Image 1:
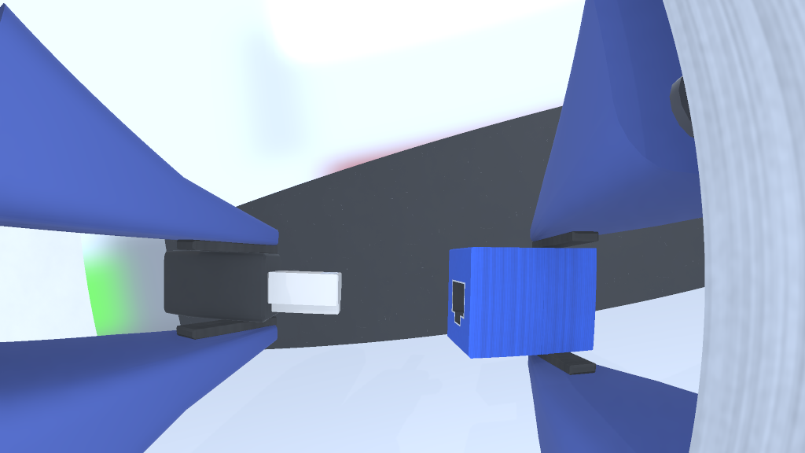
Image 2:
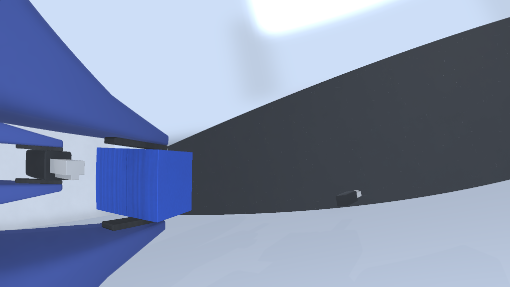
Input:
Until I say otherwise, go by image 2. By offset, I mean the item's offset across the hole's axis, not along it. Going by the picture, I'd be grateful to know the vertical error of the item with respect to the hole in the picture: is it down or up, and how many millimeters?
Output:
Up, 2 mm
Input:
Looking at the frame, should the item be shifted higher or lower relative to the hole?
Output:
Lower
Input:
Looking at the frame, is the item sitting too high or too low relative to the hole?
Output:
Too high
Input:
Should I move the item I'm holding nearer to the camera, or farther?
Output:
I should move it farther.
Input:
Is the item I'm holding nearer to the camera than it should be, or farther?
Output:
It's nearer than it should be.
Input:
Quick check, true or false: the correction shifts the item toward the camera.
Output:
False
